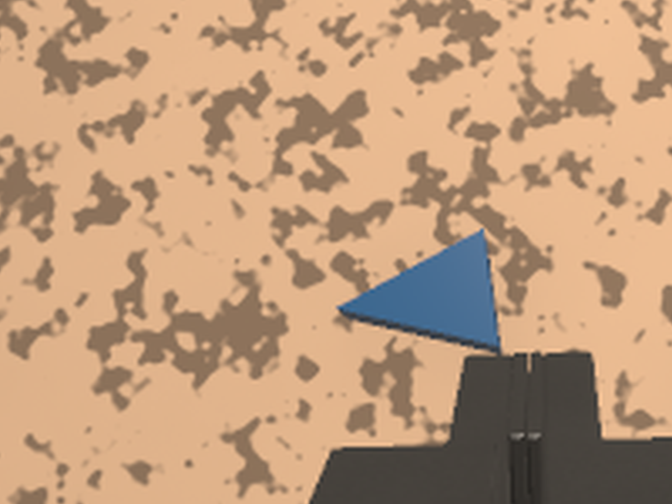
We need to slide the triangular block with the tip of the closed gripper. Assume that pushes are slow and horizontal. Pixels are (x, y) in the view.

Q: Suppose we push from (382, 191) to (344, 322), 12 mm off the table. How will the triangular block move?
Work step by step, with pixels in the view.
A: In the view, it goes mostly down.
The center of mass is at (442, 299).
The push's line passes left of the center of mass.
Pushing down, left of the center of mass, turns it counterclockwise.
Answer: It slides, and turns counterclockwise by about 35° (seen from above).
